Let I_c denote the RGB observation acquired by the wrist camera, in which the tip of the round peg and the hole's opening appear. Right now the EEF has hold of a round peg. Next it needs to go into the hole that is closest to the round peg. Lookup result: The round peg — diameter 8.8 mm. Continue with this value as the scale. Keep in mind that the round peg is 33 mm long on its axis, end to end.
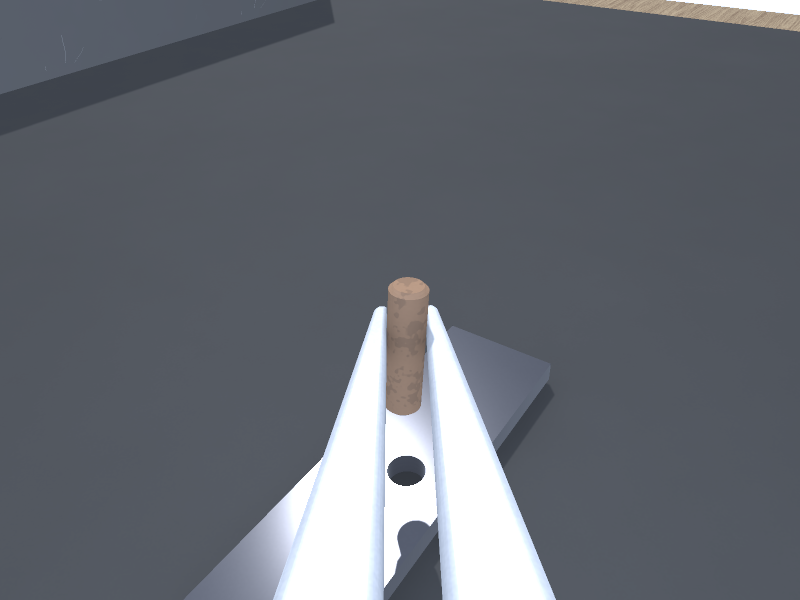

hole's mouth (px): (406, 470)
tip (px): (402, 405)
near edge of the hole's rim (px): (406, 486)
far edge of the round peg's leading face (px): (402, 396)
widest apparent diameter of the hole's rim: 38 px
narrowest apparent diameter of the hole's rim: 30 px
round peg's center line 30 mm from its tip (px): (408, 298)
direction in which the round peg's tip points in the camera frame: [-0.04, 0.85, 0.52]
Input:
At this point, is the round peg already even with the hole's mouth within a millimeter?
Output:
no
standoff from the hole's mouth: 24.1 mm
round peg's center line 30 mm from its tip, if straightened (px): (399, 304)
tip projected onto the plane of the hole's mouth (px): (404, 472)
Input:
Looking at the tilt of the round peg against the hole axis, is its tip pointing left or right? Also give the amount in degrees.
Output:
left, 3.8°
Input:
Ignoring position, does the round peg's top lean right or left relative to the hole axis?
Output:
right
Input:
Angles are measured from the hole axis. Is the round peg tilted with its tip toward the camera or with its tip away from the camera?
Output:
It's tilted 4.2° with its tip toward the camera.
